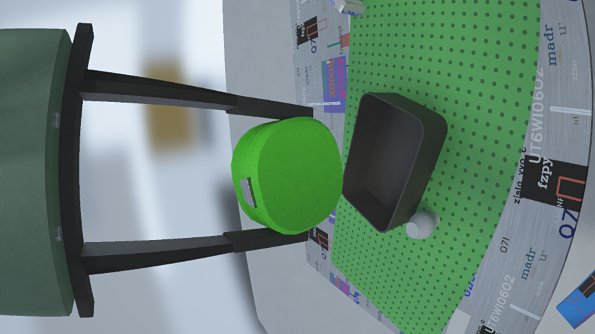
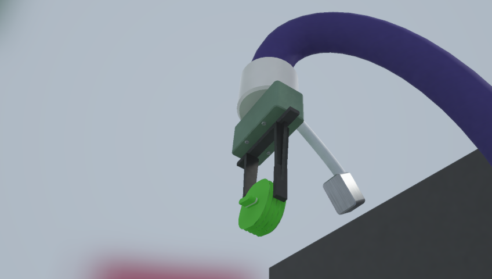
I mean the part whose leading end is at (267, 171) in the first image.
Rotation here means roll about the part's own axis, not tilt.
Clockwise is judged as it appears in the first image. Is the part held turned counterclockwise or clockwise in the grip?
counterclockwise

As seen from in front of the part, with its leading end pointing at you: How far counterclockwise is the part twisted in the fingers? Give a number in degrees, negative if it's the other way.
-17

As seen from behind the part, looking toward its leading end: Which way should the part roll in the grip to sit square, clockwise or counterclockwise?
clockwise

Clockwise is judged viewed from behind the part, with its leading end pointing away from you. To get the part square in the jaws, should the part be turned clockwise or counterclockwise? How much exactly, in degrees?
clockwise, 17°
